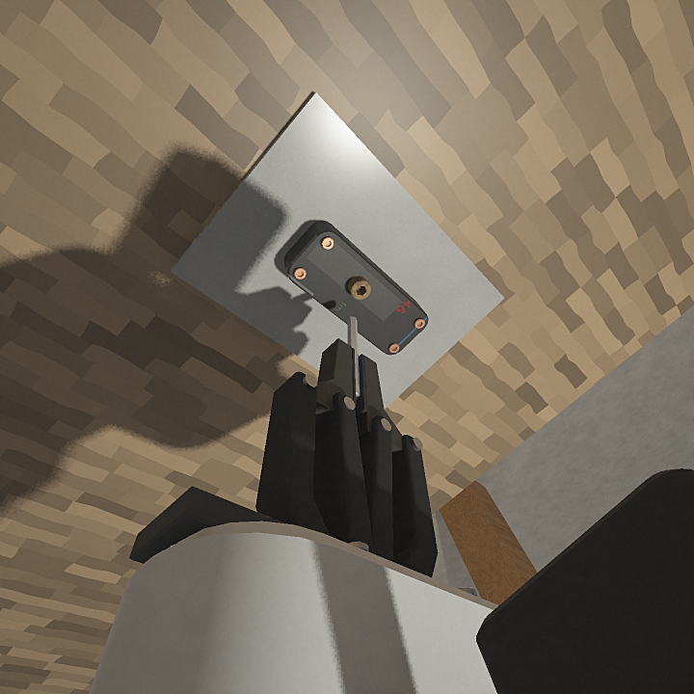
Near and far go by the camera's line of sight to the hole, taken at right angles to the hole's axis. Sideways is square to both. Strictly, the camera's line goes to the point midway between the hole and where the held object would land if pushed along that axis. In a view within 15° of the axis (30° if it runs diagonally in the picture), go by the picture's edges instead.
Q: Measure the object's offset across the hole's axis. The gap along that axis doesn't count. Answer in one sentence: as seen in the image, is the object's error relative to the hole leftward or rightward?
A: Its error is leftward.
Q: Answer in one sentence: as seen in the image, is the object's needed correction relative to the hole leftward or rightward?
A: Its needed correction is rightward.
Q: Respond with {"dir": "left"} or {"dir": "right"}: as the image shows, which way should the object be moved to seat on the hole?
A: {"dir": "right"}
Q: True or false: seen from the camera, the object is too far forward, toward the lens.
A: False
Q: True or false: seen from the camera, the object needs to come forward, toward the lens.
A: True
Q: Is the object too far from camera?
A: Yes
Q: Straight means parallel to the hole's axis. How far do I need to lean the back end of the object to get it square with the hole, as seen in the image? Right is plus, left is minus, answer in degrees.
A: 15°
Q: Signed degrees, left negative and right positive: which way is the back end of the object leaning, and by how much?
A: -15°
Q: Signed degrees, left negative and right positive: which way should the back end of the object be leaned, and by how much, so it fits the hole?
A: +15°
